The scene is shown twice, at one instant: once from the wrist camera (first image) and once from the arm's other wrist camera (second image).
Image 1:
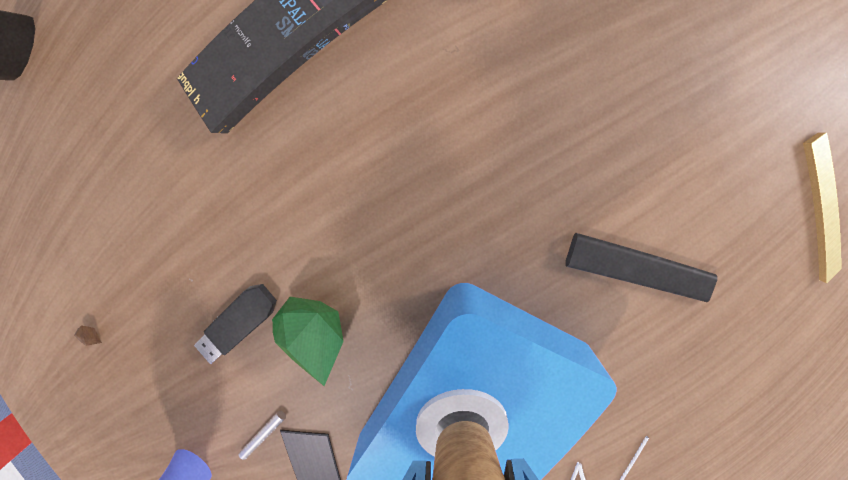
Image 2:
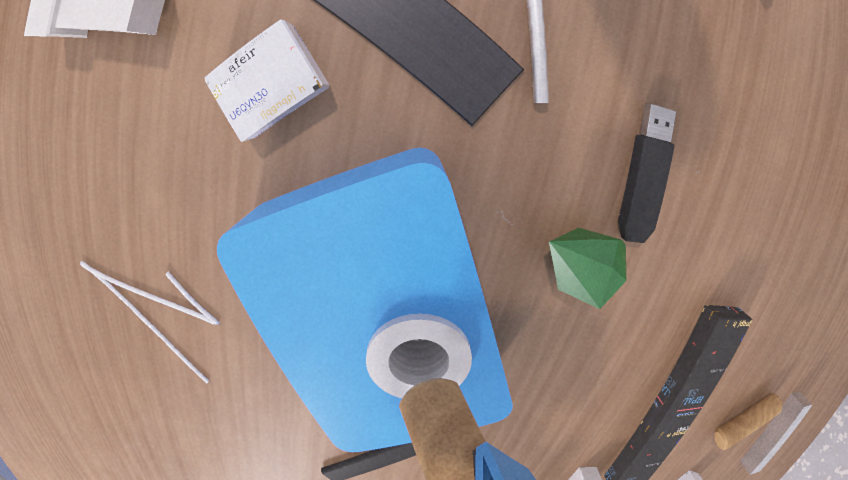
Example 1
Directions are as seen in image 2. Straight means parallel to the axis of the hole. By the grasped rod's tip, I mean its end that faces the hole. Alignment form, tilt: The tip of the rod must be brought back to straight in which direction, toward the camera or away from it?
The tip must be brought back 16° away from the camera.

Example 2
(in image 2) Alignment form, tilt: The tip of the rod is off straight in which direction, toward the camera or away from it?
The tip is off straight by 16° toward the camera.

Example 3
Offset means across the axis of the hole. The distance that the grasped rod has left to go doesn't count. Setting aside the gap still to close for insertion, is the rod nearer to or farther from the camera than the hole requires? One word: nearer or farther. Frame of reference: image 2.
farther

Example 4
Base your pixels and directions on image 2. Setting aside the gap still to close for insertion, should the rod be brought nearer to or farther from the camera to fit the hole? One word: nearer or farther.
nearer

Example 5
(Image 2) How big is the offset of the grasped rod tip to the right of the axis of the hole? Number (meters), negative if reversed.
0.0021

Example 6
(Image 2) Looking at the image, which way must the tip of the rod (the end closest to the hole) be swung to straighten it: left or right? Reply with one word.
right

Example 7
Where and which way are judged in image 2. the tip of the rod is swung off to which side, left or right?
left
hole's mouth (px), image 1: x=462, y=431
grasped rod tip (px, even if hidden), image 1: x=464, y=445
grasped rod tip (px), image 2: x=427, y=392
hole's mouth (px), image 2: x=419, y=363
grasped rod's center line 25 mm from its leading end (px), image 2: x=459, y=467
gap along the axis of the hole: 0.0107 m
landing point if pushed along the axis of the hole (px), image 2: x=426, y=368
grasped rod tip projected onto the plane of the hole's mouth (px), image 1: x=462, y=424

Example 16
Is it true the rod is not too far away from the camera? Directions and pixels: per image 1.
Yes

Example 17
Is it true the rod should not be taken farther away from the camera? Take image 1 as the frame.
No
